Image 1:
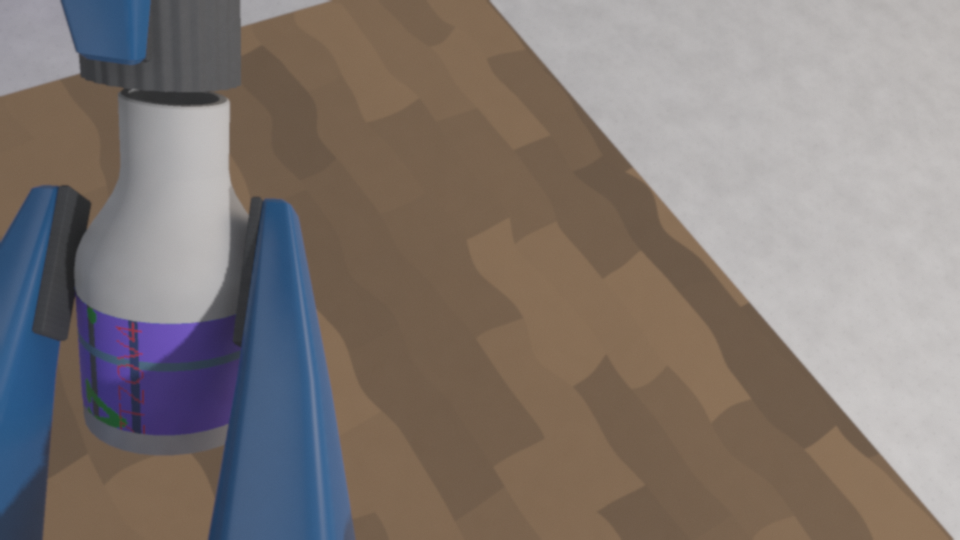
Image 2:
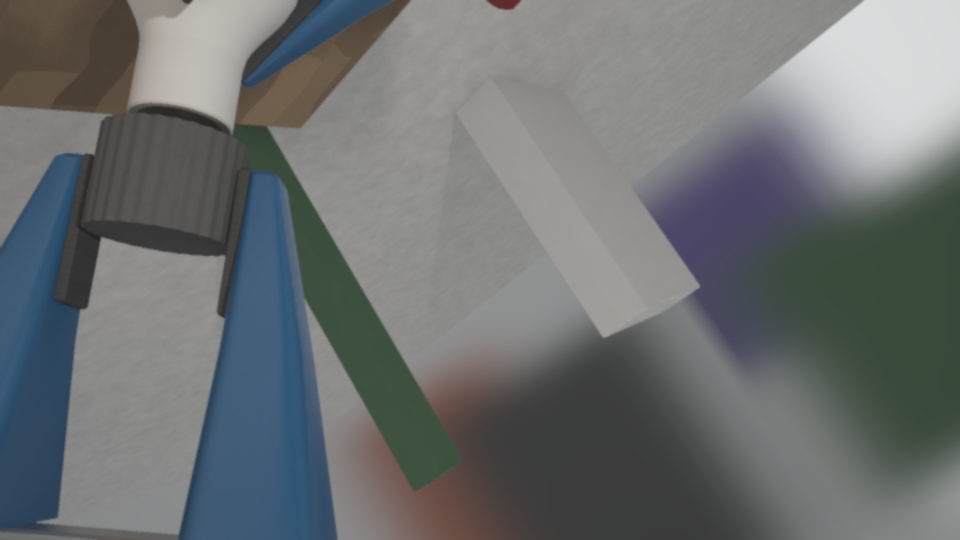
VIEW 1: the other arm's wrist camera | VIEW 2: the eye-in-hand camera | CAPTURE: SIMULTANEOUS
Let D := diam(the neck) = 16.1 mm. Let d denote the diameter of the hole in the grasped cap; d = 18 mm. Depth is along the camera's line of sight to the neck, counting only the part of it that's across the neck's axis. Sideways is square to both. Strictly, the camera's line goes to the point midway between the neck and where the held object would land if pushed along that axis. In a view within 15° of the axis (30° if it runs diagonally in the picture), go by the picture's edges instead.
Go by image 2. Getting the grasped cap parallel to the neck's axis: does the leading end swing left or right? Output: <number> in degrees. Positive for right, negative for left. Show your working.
Leading end at x=178, y=140
10 mm back along its center line: x=167, y=199
If it were straight, that would be at x=167, y=199
The difference has a component of 0.3 px left
At about 6.76 px/mm, that's 0.3 / 6.76 = 0.0 mm
Its tail end leans asin(0.0 / 10) = 0° that way
Answer: 0
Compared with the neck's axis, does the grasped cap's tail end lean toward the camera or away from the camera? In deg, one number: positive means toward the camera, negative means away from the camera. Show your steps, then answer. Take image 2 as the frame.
If it were straight, the grasped cap would be seen about 71° from end-on
It's seen about 73° from end-on
Its tail end leans 73 - 71 = 2° away from the camera, so its leading end points toward the camera
Answer: -2
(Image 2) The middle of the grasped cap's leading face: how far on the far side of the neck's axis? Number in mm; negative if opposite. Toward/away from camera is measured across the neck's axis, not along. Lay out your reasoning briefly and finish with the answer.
Image 2: leading end at x=178, y=140, neck at x=180, y=123
Image 1: leading end at x=163, y=78, neck at x=175, y=95
Let g be the gap along the axis, d the offset away from image 2's camera, and s the offset to the right in image 2
s ≈ 0.1 mm
In image 2 it looks 2.8 mm out along the axis: 0.94 g + 0.34 d = 2.8
In image 1 it looks -1.6 mm across the axis (right is positive): -0.75 d - 0.67 s = -1.6
Solving: g = 2.2 mm, d = 2.0 mm
Answer: 2.0
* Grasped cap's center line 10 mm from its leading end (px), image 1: x=160, y=10
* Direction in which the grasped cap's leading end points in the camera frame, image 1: [-0.11, 0.92, 0.37]
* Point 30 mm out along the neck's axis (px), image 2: x=148, y=307
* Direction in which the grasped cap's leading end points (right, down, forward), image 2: [0.10, -0.98, 0.18]
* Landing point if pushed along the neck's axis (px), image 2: x=180, y=128
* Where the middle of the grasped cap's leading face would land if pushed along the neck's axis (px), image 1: x=163, y=93
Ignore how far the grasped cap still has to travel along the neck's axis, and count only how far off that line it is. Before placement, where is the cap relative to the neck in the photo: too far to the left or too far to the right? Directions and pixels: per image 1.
It's too far to the left.
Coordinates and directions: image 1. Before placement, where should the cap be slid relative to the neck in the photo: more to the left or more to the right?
It should be slid more to the right.
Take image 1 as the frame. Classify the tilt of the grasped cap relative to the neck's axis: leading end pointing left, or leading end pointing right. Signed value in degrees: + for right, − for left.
1
